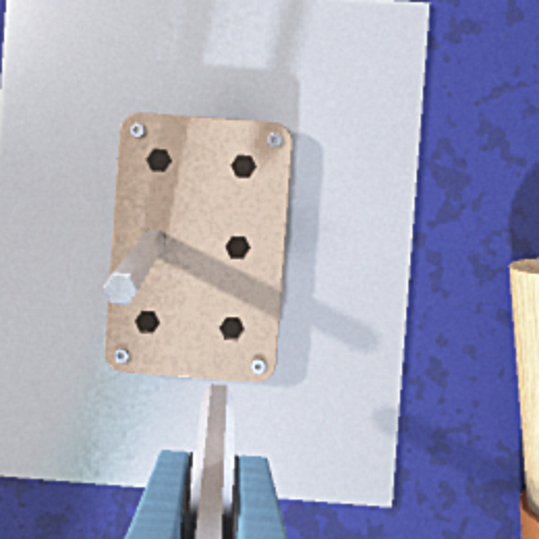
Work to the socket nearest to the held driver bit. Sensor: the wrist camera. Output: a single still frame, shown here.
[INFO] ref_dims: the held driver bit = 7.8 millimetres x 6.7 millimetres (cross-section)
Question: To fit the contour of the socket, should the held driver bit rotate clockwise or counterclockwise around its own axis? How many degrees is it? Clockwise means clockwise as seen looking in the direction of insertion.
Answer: 0.6 degrees clockwise
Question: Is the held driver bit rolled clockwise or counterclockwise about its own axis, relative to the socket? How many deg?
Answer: 0.6 degrees counterclockwise
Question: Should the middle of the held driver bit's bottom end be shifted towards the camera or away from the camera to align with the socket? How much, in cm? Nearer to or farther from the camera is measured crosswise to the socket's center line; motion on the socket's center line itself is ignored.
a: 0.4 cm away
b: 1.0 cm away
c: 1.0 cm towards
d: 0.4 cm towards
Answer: d
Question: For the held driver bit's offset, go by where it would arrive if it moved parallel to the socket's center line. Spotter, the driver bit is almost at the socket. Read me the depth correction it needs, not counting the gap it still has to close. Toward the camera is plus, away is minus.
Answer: +4 mm
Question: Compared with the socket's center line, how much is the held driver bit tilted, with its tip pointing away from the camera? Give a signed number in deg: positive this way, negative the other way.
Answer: +0.1
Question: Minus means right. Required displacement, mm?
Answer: -3 mm
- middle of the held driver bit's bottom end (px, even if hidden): (218, 397)
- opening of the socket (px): (232, 328)
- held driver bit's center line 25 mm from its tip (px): (214, 450)
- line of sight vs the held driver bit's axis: 23.2 degrees
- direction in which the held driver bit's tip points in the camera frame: [0.02, -0.01, 1.00]
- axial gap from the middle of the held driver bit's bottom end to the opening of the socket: 4.0 cm
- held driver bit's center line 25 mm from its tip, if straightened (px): (215, 450)
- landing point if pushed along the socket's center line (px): (221, 341)
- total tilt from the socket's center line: 0.3 degrees
